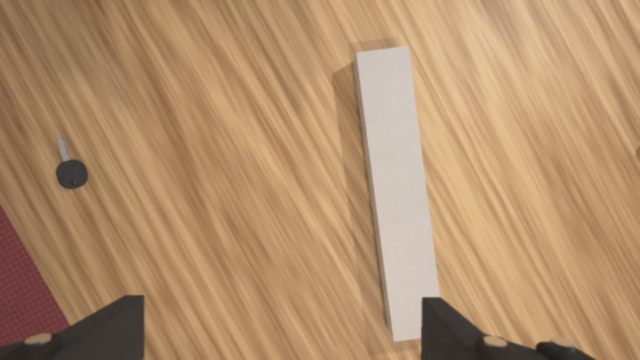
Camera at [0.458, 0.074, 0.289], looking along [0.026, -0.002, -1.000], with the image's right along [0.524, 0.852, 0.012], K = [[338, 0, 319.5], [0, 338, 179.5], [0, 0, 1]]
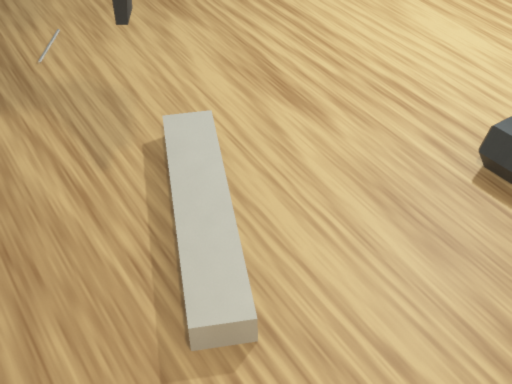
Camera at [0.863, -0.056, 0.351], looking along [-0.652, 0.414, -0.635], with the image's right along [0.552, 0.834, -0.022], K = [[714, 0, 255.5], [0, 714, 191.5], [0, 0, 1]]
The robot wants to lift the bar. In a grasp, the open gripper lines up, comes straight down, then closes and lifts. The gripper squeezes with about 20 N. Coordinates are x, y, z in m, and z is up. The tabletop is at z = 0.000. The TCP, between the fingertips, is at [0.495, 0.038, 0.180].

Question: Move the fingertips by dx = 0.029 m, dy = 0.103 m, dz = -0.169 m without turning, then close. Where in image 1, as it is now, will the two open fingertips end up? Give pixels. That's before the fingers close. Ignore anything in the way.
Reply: [373, 197] and [481, 198]

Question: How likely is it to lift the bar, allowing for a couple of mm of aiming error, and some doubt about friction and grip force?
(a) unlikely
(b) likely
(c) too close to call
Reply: c
